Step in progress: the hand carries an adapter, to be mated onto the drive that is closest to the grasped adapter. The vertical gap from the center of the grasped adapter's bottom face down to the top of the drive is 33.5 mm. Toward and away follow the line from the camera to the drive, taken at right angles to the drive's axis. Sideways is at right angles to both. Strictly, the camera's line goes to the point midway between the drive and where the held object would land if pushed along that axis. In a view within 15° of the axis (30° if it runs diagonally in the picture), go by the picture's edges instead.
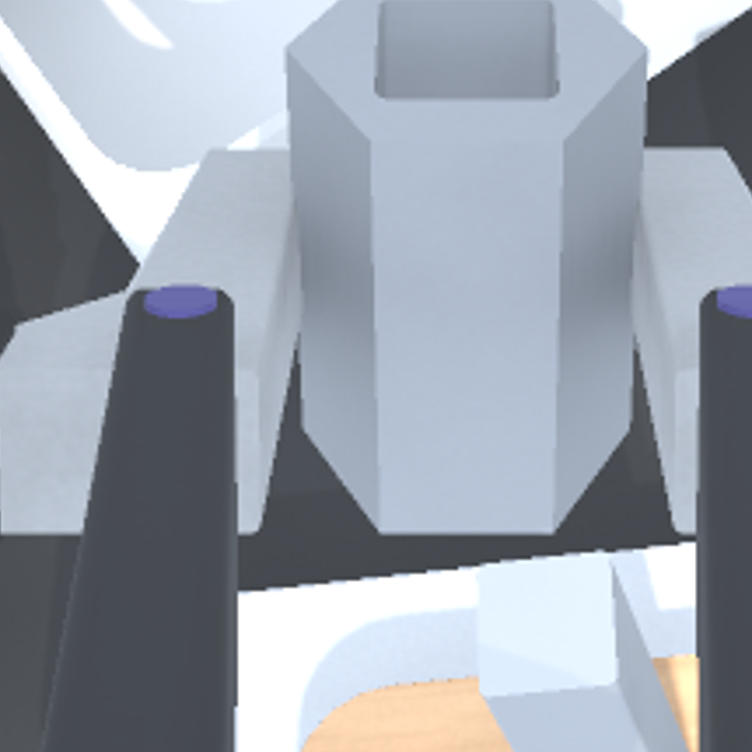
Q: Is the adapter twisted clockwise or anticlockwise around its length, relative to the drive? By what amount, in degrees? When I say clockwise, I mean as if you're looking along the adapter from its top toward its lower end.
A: Anticlockwise, 1.2 degrees

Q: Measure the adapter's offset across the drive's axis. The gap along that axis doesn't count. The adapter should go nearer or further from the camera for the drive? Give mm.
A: Nearer, 2.1 mm.

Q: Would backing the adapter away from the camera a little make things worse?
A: Yes

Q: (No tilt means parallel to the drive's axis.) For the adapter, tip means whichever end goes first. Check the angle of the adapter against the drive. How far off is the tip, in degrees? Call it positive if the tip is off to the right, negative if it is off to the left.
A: -18.4°

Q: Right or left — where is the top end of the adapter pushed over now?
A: It is pushed over to the right.

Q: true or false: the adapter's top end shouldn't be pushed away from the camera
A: true
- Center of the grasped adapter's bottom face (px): (466, 431)
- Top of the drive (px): (545, 623)
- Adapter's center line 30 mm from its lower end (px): (466, 131)
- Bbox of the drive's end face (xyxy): [476, 550, 618, 698]
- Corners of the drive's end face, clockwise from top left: (476, 564), (610, 550), (618, 684), (478, 698)
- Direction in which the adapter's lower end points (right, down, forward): [0.00, 0.86, 0.51]
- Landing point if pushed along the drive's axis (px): (544, 598)
